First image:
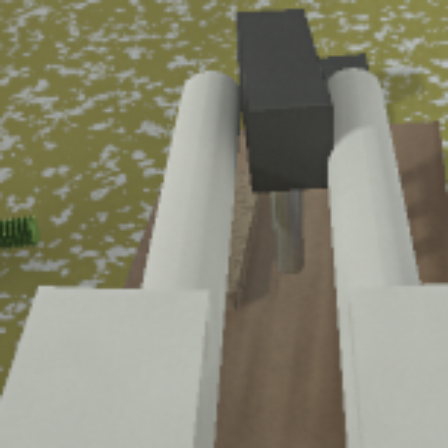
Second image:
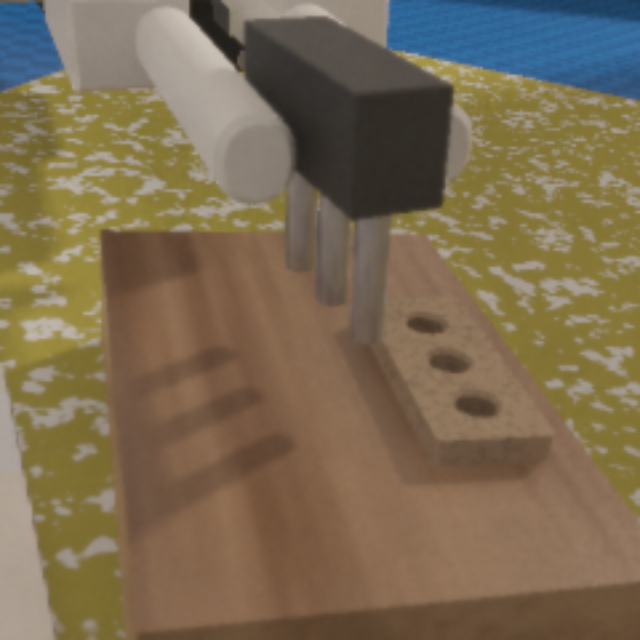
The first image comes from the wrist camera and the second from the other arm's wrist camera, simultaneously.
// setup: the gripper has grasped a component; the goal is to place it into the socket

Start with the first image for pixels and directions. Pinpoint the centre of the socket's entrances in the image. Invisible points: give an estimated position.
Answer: (207, 227)
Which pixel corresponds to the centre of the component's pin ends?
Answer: (283, 226)
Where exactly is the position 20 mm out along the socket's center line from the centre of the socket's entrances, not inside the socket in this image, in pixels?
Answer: (192, 144)
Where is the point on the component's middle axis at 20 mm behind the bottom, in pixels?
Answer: (281, 136)
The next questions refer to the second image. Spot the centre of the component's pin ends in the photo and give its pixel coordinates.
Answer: (331, 298)
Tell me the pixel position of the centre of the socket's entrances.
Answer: (449, 360)
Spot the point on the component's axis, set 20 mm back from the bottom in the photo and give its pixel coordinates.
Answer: (336, 171)
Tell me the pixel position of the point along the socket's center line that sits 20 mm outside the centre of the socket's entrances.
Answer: (473, 238)
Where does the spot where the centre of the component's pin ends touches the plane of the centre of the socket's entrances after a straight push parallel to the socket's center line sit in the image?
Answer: (327, 335)
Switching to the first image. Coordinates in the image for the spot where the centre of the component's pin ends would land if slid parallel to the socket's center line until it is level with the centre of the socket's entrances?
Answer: (287, 251)
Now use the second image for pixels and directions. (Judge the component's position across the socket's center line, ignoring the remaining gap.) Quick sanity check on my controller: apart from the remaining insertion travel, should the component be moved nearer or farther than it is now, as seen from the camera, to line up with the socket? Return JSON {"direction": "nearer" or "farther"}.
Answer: {"direction": "nearer"}
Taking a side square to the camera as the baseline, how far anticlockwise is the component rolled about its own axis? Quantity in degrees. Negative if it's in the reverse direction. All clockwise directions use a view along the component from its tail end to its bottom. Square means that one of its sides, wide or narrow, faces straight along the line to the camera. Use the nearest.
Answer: 25.3
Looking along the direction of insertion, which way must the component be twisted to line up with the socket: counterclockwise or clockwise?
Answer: clockwise
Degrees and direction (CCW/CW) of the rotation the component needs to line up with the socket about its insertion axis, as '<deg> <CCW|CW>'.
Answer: 11.3 CW
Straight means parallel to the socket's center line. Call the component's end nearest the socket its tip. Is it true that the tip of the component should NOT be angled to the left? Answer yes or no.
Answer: no
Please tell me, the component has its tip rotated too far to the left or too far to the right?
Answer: Too far to the right.
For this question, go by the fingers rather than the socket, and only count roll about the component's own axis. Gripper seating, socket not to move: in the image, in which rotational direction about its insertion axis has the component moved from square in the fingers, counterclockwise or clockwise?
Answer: Counterclockwise
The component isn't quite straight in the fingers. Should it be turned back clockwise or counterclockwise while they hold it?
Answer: It should be turned back clockwise, 5.8 degrees.
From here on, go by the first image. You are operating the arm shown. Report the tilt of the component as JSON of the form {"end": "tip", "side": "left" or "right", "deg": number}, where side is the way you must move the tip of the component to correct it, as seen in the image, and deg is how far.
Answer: {"end": "tip", "side": "right", "deg": 4.4}
